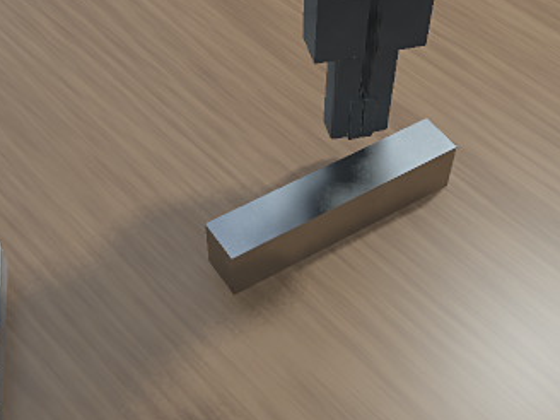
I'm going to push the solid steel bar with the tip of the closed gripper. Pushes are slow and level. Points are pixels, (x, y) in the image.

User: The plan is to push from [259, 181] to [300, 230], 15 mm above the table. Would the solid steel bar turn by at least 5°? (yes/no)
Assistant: yes
